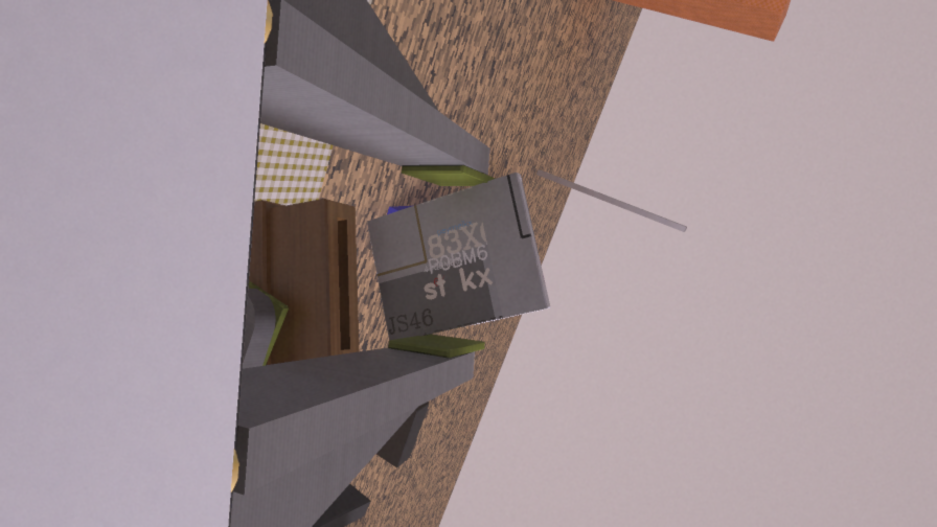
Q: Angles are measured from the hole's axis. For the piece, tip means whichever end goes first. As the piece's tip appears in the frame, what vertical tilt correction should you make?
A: Tip tilted up

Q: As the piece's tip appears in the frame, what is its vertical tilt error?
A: Tip tilted down

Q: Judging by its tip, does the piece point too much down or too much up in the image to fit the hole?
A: down

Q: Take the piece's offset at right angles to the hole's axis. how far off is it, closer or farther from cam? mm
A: farther, 6.0 mm

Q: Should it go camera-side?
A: Yes.

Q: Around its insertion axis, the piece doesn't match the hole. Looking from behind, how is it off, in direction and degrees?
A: Counter-clockwise by 3°

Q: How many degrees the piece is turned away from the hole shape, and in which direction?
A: 3° counterclockwise

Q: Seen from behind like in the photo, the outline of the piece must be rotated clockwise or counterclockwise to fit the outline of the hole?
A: clockwise
